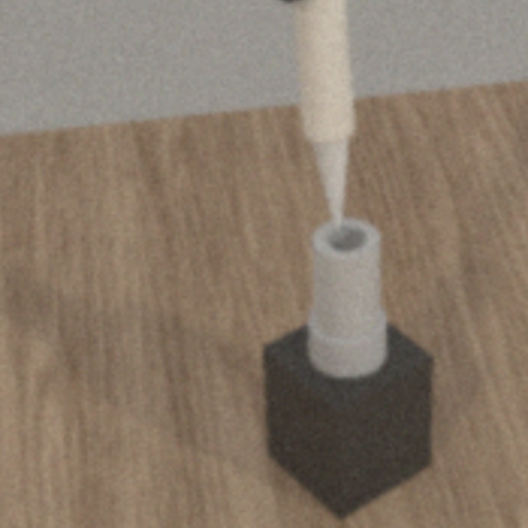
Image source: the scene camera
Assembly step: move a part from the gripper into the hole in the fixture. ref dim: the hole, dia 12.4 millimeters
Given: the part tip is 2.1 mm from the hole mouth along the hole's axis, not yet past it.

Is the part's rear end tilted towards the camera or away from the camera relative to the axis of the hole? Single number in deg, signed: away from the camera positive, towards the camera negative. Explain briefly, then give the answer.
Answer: Lower end at (337, 227)
50 mm back along its center line: (324, 73)
If it were straight, that would be at (335, 87)
The difference has a component of 17.9 px away from the camera
At about 1.87 px/mm, that's 17.9 / 1.87 = 9.6 mm
Its rear end leans asin(9.6 / 50) = 11° that way, so its lower end points towards the camera
Answer: 11
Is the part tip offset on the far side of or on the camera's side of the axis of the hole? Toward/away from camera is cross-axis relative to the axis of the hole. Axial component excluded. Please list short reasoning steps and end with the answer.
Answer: Lower end at (337, 227), hole at (346, 238)
Gap along the axis ≈ 2.1 mm
Pushed straight in, it lands at (337, 232)
Its miss has a component of 6.3 px away from the camera
Scale that way ≈ 2.02 px/mm
Offset = 6.3 / 2.02 = 3.1 mm
Answer: far side
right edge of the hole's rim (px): (366, 238)
